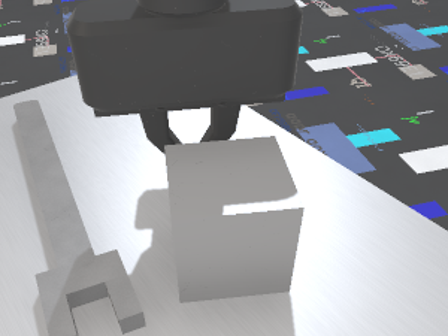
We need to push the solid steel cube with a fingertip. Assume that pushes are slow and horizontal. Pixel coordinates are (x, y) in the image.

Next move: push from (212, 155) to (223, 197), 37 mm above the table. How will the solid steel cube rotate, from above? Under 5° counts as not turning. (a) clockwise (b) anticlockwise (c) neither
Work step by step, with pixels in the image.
In the image, it goes mostly down.
The center of mass is at (227, 219). Projected to the push's height, it's at (227, 211).
The push's line passes through the center of mass.
Pushing down, through the center of mass, slides it with almost no turn.
Answer: c
